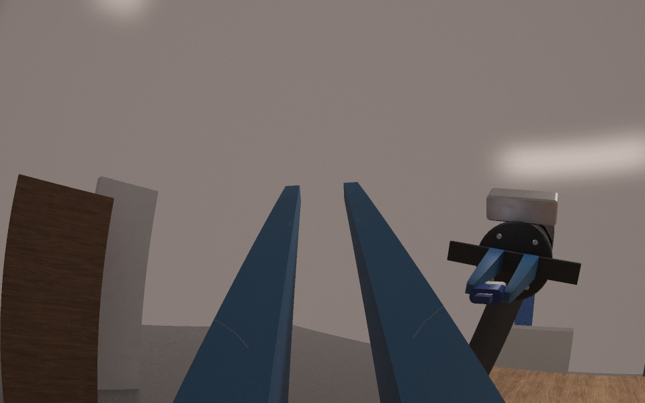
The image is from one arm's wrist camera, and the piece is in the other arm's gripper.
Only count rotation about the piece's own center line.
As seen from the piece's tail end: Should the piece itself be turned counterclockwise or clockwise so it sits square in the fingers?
counterclockwise

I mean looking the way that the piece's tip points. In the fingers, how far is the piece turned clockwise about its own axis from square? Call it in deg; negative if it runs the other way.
9.1

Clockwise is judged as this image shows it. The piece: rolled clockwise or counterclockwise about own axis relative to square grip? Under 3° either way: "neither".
counterclockwise

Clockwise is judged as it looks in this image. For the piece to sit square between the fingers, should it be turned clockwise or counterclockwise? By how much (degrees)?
clockwise, 9.1°
